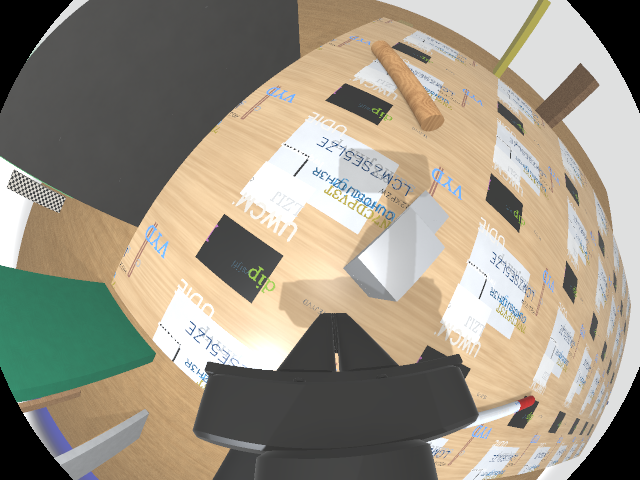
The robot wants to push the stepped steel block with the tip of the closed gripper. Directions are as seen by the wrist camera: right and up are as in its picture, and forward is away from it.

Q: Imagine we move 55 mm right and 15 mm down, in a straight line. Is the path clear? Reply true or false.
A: true

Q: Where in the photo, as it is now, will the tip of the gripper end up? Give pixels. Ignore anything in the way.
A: (417, 330)

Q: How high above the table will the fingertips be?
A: 45 mm
